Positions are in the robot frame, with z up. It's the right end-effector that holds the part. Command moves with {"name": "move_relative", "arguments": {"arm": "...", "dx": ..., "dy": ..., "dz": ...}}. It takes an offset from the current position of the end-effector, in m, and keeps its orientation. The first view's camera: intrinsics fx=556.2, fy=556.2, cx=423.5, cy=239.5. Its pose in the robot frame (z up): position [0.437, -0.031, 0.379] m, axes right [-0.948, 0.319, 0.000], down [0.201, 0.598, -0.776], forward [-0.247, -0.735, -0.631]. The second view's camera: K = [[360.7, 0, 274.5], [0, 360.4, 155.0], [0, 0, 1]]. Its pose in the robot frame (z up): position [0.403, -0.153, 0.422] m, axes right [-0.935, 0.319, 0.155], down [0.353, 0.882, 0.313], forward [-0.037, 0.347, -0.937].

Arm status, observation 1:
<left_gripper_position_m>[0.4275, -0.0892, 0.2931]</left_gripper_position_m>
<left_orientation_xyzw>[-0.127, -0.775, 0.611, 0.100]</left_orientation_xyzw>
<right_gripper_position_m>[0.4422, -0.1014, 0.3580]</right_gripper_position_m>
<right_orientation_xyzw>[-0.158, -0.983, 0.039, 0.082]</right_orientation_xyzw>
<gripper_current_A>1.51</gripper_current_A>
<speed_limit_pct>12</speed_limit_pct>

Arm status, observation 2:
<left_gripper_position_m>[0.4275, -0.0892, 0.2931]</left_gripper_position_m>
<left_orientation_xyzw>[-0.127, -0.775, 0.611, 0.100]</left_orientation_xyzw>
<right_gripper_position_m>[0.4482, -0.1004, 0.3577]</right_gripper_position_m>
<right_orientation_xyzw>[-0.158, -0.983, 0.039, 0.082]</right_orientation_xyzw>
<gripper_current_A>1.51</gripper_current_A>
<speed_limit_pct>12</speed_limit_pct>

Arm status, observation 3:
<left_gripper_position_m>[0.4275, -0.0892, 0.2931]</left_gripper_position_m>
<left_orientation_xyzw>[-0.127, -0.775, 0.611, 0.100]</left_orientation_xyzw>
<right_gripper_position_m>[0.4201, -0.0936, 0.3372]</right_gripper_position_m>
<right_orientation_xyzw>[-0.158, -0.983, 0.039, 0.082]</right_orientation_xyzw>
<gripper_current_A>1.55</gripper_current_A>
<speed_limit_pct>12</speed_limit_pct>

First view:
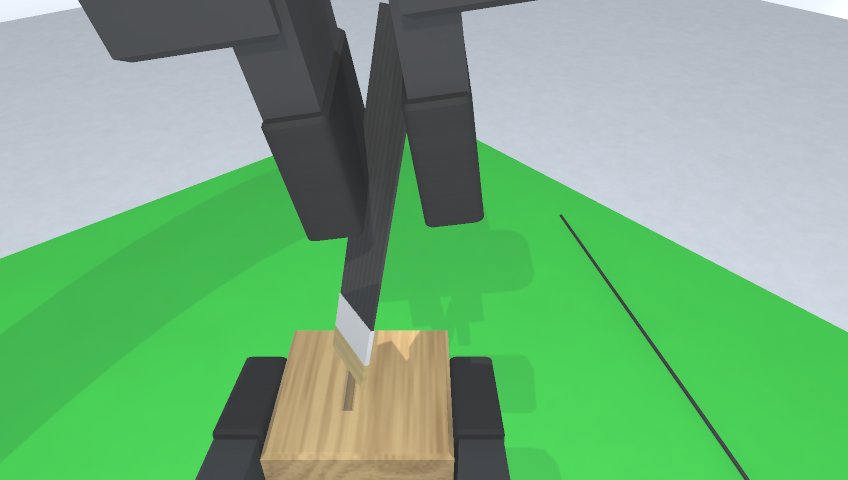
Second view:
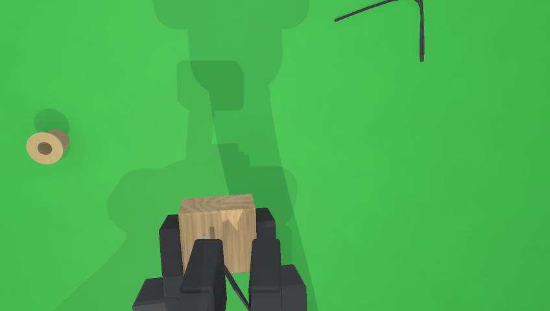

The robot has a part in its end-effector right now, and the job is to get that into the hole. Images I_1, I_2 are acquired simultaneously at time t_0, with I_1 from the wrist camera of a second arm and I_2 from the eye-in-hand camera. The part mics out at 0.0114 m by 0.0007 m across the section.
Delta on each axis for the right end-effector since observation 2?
[-0.0281, 0.0068, -0.0205]
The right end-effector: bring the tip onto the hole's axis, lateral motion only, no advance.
{"name": "move_relative", "arguments": {"arm": "right", "dx": -0.0003, "dy": 0.0001, "dz": 0.0000}}
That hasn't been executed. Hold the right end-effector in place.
{"name": "move_relative", "arguments": {"arm": "right", "dx": 0.0000, "dy": 0.0000, "dz": 0.0000}}
